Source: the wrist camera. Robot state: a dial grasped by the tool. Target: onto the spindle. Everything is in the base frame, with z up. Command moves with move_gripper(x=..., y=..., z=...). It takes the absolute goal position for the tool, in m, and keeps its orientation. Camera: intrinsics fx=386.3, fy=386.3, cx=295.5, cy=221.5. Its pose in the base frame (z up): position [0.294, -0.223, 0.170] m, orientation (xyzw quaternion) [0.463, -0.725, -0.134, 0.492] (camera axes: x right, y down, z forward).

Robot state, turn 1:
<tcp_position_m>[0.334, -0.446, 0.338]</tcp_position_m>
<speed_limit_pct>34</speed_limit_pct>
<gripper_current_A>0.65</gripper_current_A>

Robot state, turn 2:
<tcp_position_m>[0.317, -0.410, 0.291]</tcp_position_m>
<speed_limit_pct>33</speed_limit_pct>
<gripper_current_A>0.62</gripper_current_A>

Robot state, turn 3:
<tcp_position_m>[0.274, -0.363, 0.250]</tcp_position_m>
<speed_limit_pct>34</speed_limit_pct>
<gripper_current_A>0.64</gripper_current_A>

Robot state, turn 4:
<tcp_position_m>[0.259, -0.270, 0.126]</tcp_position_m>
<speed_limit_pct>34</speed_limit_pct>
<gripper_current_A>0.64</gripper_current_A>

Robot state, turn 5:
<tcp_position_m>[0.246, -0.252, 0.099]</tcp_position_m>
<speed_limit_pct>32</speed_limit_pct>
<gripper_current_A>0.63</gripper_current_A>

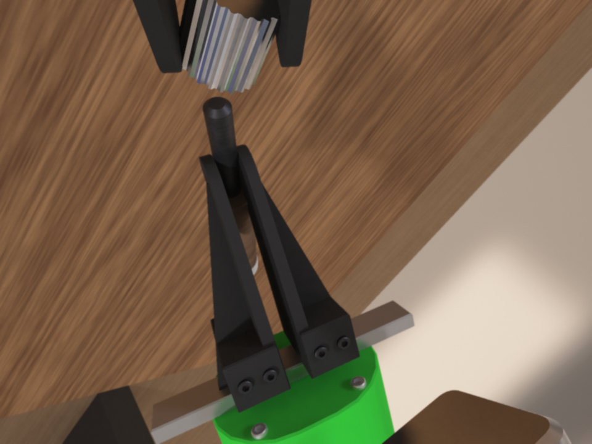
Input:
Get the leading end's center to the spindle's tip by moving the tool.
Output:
move_gripper(x=0.236, y=-0.249, z=0.098)
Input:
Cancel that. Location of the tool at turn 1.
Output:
[0.334, -0.446, 0.338]
